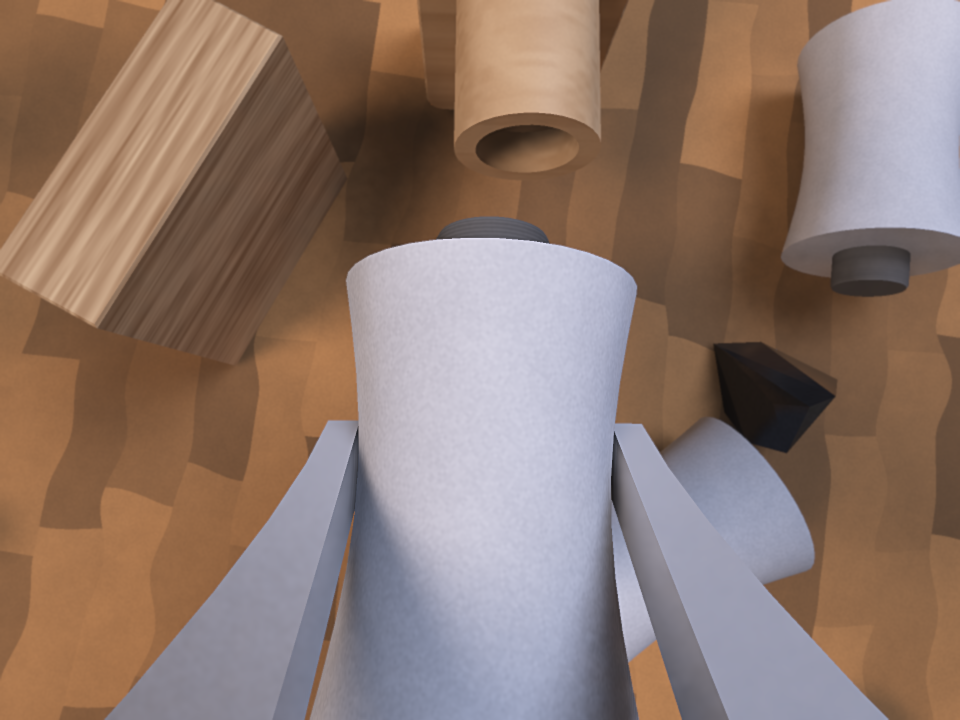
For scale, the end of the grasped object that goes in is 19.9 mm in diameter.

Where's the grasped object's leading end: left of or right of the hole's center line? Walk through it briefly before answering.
Tip at [492, 240], hole at [526, 150]
Gap along the axis ≈ 28.0 mm
Pushed straight in, it lands at [494, 90]
Its miss has a component of 32.7 px left
Scale that way ≈ 4.99 px/mm
Offset = 32.7 / 4.99 = 6.6 mm
So: Left

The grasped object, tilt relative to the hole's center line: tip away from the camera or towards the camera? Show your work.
Tip at [492, 240]
50 mm back along its center line: [482, 537]
If it were straight, that would be at [490, 533]
The difference has a component of 5.5 px towards the camera
At about 1.15 px/mm, that's 5.5 / 1.15 = 4.8 mm
Its rear end leans asin(4.8 / 50) = 6° that way, so its tip points away from the camera
So: Away

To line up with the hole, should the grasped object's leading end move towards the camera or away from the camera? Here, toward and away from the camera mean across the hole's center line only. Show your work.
Tip at [492, 240], hole at [526, 150]
Gap along the axis ≈ 28.0 mm
Pushed straight in, it lands at [494, 90]
Its miss has a component of 60.5 px towards the camera
Scale that way ≈ 2.52 px/mm
Offset = 60.5 / 2.52 = 24.0 mm
So: Away

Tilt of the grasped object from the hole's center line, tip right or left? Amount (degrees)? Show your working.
Tip at [492, 240]
50 mm back along its center line: [482, 537]
If it were straight, that would be at [490, 533]
The difference has a component of 6.9 px left
At about 6.2 px/mm, that's 6.9 / 6.2 = 1.1 mm
Its rear end leans asin(1.1 / 50) = 1° that way, so its tip points right
So: Right, 1 deg
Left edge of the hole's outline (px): [475, 151]
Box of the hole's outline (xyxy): [475, 124, 578, 172]
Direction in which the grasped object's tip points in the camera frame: [0.04, -0.98, 0.21]
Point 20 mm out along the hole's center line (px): [526, 238]
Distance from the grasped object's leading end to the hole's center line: 24.9 mm
